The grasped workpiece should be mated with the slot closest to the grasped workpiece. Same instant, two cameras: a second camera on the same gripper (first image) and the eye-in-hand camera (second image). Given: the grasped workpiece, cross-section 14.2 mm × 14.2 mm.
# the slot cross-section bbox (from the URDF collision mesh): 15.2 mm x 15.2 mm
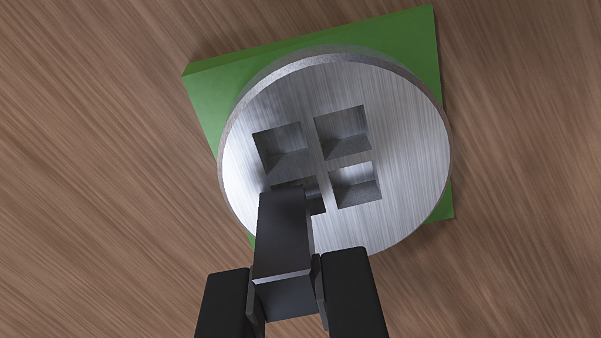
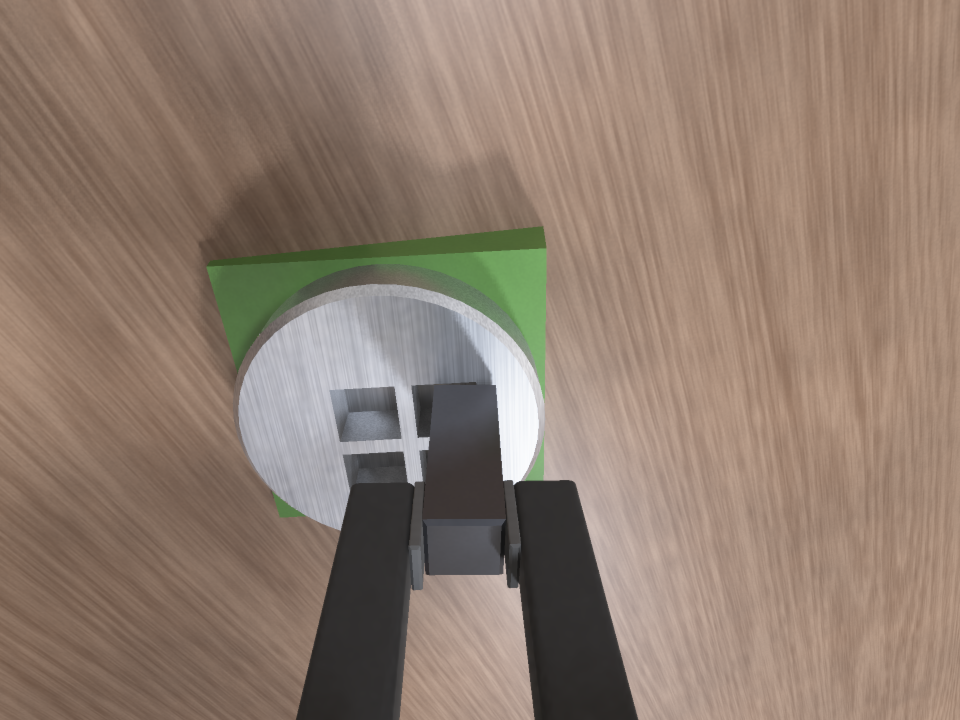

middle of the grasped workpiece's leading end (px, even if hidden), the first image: (286, 205)
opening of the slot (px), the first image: (299, 199)
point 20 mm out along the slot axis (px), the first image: (301, 237)
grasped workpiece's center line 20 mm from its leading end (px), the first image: (286, 242)
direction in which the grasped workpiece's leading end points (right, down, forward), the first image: [-0.04, -0.45, 0.89]
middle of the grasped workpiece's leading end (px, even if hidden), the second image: (465, 407)
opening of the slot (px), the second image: (446, 410)
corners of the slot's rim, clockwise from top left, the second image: (411, 385), (476, 381), (479, 434), (417, 437)
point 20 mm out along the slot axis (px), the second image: (444, 464)
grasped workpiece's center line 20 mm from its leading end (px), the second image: (464, 464)
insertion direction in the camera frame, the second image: [-0.03, -0.49, 0.87]
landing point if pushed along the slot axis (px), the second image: (465, 406)
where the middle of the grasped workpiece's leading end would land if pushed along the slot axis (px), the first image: (286, 204)
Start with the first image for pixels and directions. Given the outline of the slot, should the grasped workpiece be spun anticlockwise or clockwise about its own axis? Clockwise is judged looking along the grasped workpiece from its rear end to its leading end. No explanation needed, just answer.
anticlockwise
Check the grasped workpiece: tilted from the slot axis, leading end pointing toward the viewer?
no
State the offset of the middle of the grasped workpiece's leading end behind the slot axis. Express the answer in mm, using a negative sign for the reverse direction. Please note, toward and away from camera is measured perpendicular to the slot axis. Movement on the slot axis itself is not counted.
2
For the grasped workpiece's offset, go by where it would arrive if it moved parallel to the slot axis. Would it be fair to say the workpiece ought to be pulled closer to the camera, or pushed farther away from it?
pulled
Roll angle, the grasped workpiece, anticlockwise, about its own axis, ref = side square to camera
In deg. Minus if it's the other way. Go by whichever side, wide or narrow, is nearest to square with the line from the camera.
12
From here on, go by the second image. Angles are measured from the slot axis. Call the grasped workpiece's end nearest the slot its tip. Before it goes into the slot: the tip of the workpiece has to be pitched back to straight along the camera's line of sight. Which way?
Away from the lens
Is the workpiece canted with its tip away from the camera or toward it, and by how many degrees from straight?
Tip toward the camera, 2°
